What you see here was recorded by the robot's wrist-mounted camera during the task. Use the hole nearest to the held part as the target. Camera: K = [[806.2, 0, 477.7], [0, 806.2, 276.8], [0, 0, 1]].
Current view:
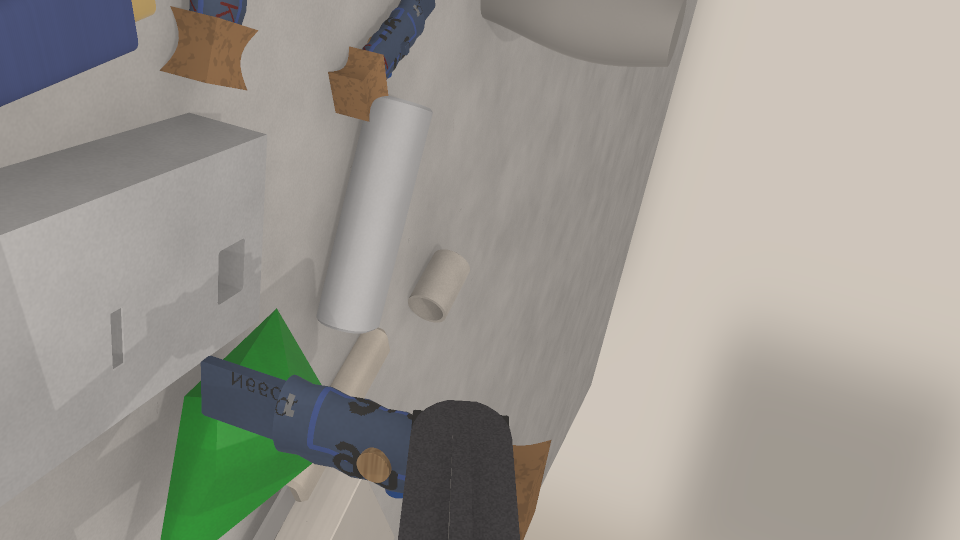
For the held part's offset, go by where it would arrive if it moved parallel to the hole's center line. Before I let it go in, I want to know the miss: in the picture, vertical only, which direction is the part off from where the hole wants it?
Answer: Down
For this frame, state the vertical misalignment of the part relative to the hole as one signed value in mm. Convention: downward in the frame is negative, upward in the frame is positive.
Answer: -2.4 mm
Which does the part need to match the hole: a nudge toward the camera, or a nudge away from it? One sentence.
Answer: It needs a nudge away from the camera.
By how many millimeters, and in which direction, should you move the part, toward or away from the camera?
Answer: 1.9 mm away from the camera
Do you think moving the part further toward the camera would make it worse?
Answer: Yes
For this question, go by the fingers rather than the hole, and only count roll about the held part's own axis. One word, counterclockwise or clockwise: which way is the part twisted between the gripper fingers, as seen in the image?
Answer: clockwise
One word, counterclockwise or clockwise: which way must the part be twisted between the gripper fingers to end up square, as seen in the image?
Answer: counterclockwise
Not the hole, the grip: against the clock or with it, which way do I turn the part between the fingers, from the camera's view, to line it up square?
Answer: against
